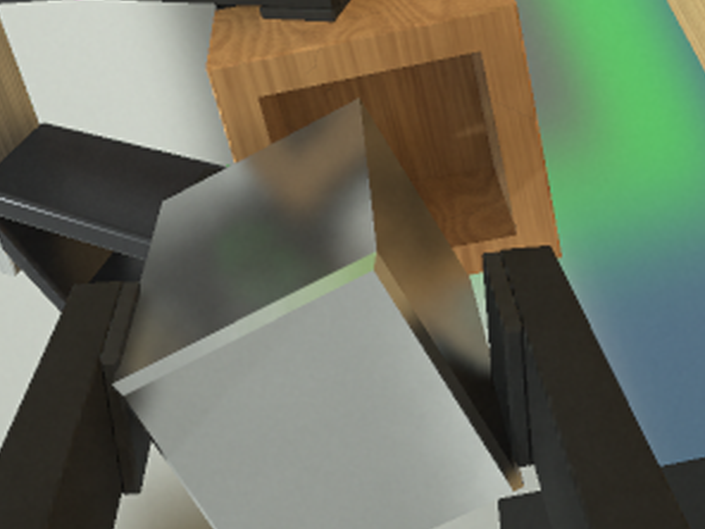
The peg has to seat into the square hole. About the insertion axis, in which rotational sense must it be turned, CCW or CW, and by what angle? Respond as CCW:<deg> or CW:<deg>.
CW:17
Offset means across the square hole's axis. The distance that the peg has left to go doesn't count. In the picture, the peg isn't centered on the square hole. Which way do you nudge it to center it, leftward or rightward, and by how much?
Rightward, 13.4 mm
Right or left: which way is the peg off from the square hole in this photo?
It's off to the left.
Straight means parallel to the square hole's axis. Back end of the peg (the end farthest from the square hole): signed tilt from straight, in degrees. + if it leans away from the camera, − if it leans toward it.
-7°
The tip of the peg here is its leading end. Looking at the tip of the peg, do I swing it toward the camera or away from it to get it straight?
Toward
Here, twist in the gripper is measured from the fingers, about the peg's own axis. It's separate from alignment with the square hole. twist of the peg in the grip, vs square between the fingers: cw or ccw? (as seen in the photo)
ccw
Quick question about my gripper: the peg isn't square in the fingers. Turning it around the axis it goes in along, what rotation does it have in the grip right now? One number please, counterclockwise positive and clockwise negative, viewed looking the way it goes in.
24°
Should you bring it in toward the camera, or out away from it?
In toward the camera
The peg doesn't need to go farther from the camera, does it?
No, it doesn't.
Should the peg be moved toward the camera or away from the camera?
toward the camera
